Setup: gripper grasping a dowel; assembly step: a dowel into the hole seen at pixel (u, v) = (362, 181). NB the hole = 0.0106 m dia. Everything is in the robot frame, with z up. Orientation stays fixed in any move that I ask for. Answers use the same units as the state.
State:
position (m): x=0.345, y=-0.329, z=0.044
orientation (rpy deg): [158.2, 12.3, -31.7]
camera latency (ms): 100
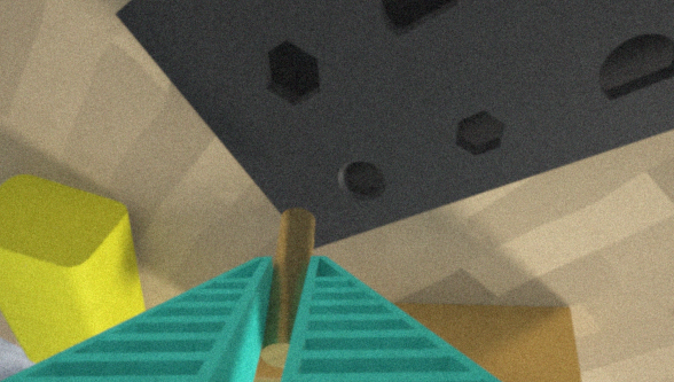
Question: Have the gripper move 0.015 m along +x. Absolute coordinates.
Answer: x=0.360, y=-0.329, z=0.044
